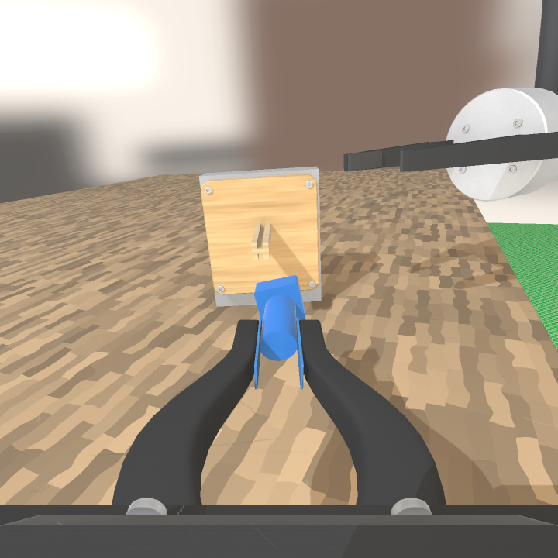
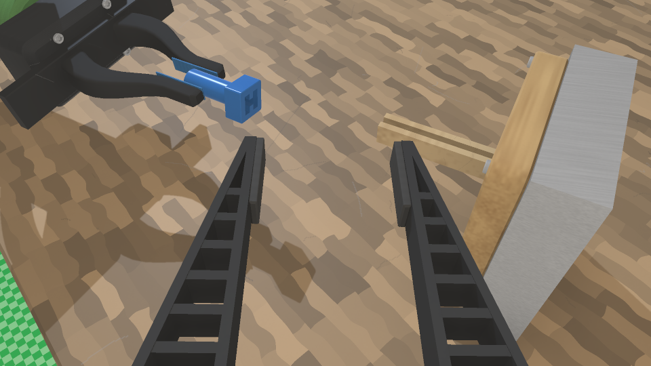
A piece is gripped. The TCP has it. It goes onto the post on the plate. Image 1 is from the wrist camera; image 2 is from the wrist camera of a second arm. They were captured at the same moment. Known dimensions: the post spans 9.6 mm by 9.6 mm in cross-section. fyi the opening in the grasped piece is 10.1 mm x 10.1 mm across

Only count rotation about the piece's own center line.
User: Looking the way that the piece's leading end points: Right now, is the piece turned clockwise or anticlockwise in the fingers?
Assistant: Anticlockwise

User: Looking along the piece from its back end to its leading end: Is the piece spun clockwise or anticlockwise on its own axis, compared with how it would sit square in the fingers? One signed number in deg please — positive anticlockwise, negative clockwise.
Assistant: 13.1
